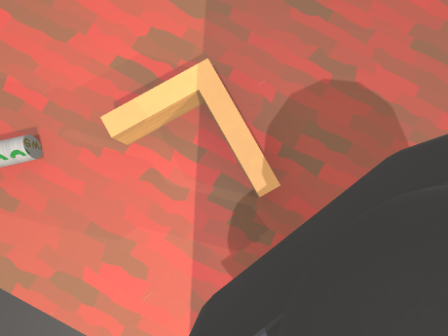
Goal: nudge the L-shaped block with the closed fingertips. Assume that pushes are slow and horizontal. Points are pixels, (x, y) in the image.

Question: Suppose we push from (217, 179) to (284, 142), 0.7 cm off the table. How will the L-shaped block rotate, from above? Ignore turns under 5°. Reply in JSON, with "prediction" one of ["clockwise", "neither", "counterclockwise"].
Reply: {"prediction": "counterclockwise"}
